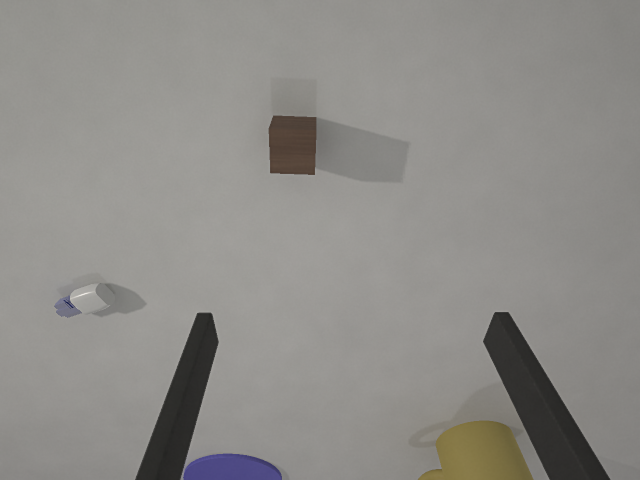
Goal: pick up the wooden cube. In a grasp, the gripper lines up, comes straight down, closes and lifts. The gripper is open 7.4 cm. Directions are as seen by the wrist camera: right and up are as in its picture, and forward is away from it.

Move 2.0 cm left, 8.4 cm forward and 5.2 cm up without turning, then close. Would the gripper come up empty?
Yes.

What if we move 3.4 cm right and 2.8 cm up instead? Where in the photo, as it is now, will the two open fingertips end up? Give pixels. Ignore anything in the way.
(340, 225) and (611, 226)

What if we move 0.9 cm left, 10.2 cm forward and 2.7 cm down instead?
(253, 331) and (386, 330)
